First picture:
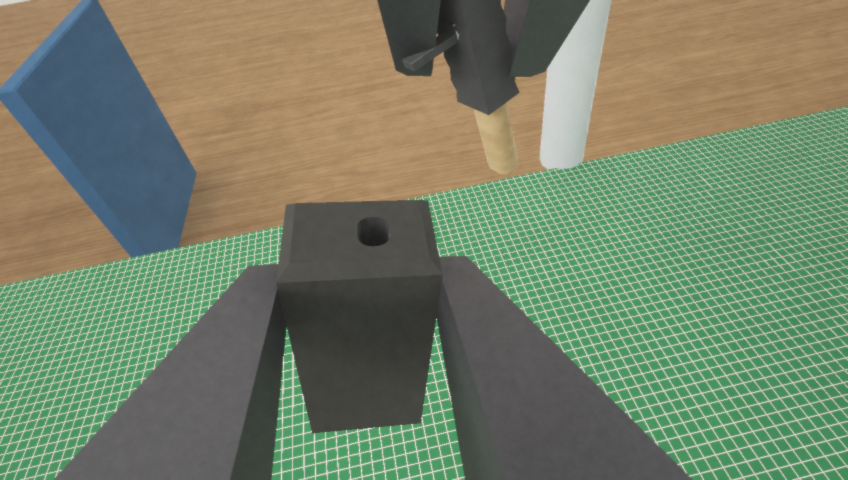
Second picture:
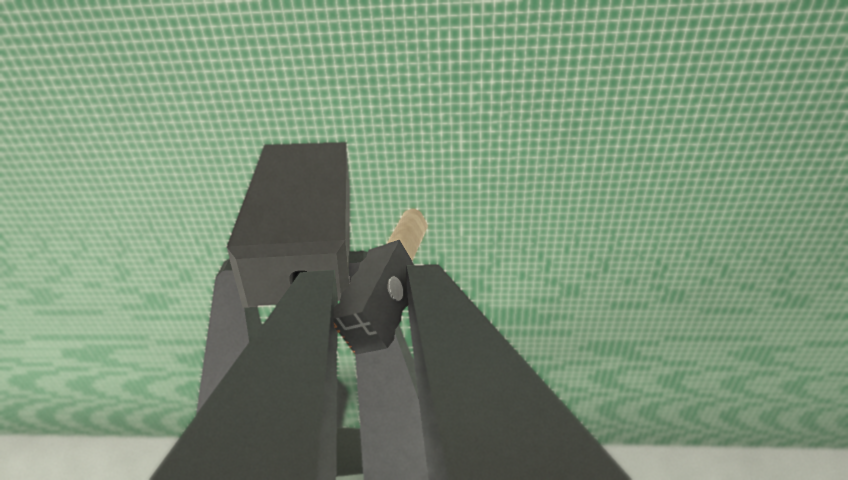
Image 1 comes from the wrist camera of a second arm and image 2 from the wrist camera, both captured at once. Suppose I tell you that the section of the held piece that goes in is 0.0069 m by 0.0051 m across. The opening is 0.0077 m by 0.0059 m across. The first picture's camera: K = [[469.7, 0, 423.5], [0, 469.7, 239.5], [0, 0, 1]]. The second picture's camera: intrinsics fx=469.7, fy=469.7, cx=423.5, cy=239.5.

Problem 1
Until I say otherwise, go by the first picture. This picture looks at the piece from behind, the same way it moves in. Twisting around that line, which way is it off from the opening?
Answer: Counterclockwise.
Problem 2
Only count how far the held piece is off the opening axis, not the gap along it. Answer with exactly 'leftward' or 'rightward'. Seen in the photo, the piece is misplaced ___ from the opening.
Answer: rightward
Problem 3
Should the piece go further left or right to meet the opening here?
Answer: left
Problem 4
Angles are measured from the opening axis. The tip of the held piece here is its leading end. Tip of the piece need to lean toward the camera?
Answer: Yes
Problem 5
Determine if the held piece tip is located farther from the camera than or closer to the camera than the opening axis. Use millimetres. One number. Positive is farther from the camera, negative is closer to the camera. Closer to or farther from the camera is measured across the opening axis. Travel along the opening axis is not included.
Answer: 24.1
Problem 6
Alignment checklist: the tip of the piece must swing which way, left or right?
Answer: left
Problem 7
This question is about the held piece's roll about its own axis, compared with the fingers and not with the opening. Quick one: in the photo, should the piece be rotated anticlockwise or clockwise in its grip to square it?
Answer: It should be rotated clockwise in its grip.
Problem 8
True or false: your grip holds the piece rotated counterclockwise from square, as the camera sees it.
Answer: True
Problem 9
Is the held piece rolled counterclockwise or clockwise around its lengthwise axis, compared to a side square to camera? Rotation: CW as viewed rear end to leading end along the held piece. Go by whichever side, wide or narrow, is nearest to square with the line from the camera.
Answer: counterclockwise
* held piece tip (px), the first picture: (503, 165)
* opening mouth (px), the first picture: (373, 231)
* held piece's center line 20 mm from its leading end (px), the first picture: (484, 84)
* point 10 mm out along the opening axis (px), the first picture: (372, 188)
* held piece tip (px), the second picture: (415, 220)
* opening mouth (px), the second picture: (301, 282)
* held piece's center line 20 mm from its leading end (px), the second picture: (390, 270)
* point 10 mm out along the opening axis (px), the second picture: (298, 309)
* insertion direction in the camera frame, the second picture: [-0.13, -0.57, 0.81]
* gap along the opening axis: 1.2 mm
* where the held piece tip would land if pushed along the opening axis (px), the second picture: (415, 217)
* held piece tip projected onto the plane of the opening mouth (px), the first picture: (502, 169)
